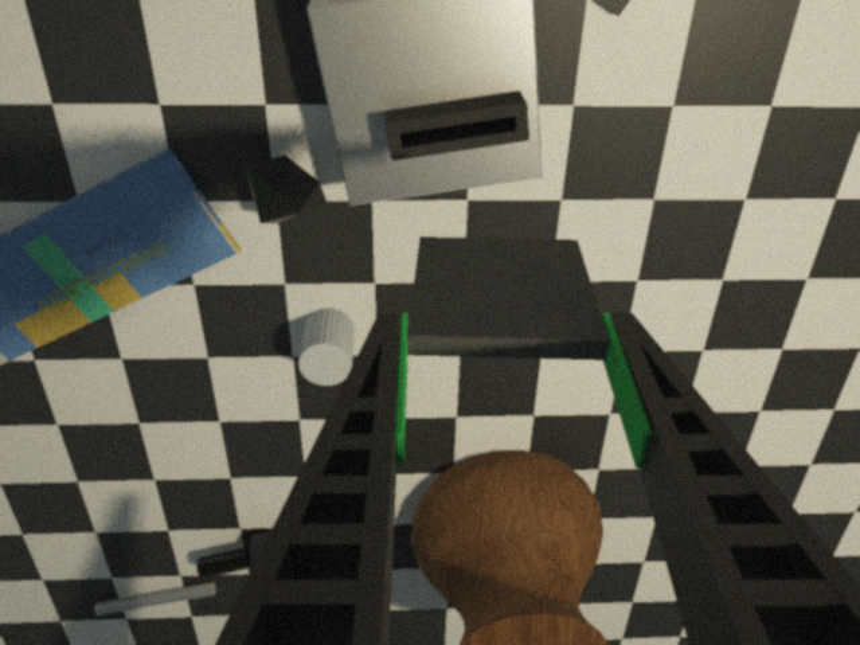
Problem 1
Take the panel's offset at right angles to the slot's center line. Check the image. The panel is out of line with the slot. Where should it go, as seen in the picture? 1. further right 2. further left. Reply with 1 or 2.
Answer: 2

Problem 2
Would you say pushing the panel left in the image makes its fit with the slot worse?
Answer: No

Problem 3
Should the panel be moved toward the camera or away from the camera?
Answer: toward the camera

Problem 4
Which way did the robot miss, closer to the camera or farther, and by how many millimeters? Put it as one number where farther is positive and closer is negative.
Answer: +3.6 mm

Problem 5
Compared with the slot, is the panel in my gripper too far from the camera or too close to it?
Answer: It's too far from the camera.

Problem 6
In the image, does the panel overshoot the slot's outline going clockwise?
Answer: Yes.

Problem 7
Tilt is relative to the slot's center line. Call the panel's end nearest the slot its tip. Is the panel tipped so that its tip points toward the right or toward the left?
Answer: Its tip points toward the right.

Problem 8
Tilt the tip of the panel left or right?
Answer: Left

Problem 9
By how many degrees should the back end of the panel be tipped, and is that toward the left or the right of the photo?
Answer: 5°, toward the right.

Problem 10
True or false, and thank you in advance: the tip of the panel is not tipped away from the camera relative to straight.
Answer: False
